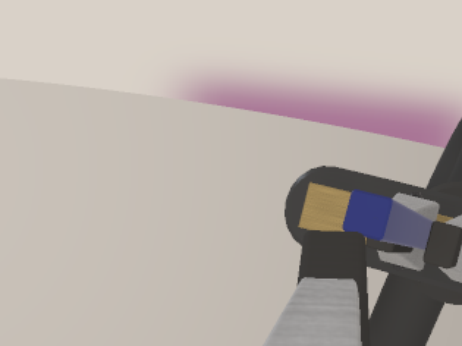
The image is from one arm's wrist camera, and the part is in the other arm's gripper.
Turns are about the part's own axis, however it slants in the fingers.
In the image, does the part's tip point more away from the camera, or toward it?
toward
